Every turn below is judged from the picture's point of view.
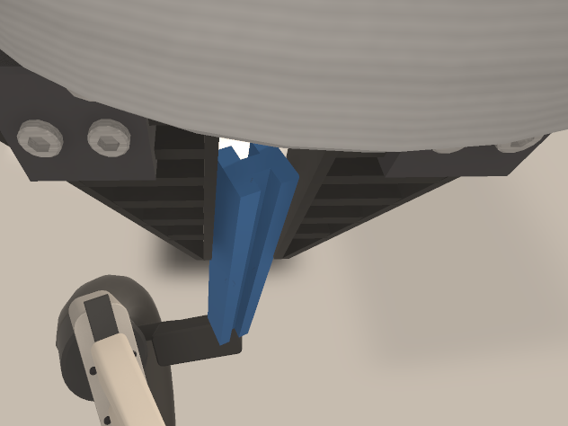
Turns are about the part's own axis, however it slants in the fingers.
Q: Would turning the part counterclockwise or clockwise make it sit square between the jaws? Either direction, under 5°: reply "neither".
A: clockwise
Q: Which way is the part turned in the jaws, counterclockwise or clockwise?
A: counterclockwise
